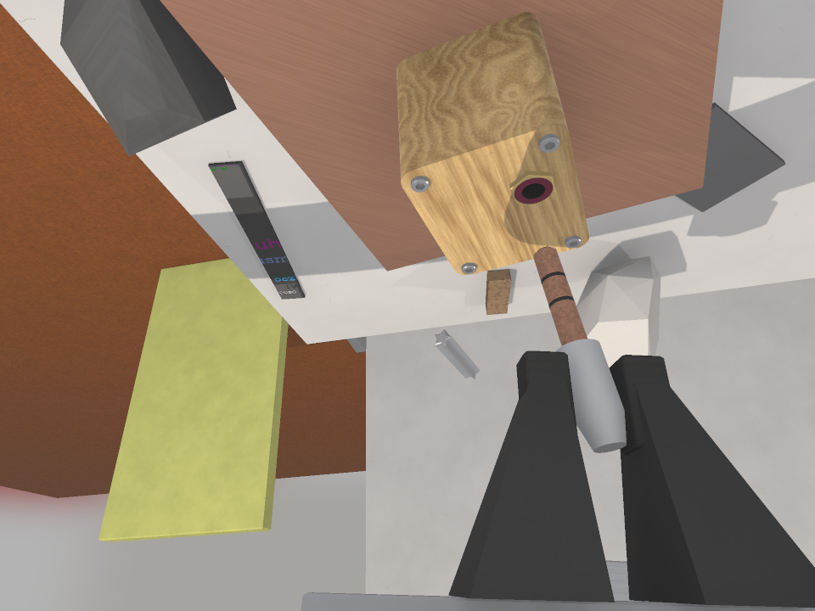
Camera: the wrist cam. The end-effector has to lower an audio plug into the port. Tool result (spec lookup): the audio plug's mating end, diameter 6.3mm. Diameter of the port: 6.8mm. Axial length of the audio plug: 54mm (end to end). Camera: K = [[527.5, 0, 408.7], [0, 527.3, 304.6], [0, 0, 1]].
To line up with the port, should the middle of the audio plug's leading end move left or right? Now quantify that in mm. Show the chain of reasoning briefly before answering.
Tip at (544, 251), port at (533, 191)
Gap along the axis ≈ 23.4 mm
Pushed straight in, it lands at (530, 186)
Its miss has a component of 1.5 px left
Scale that way ≈ 3.52 px/mm
Offset = 1.5 / 3.52 = 0.4 mm
Answer: 0.4 mm right
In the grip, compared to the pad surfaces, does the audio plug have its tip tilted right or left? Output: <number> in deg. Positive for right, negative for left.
-9
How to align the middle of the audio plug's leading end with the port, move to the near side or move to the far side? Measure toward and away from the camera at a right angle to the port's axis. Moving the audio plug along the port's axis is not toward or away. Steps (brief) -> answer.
Tip at (544, 251), port at (533, 191)
Gap along the axis ≈ 23.4 mm
Pushed straight in, it lands at (530, 186)
Its miss has a component of 5.2 px to the near side
Scale that way ≈ 2.22 px/mm
Offset = 5.2 / 2.22 = 2.3 mm
Answer: Far side
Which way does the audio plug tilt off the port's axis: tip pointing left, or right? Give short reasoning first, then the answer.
Tip at (544, 251)
50 mm back along its center line: (604, 430)
If it were straight, that would be at (581, 434)
The difference has a component of 23.4 px right
At about 4.7 px/mm, that's 23.4 / 4.7 = 5.0 mm
Its rear end leans asin(5.0 / 50) = 6° that way, so its tip points left
Answer: Left
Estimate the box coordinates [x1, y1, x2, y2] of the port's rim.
[521, 183, 545, 198]
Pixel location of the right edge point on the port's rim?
(545, 188)
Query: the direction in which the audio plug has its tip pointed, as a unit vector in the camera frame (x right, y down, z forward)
[-0.13, -0.84, 0.53]
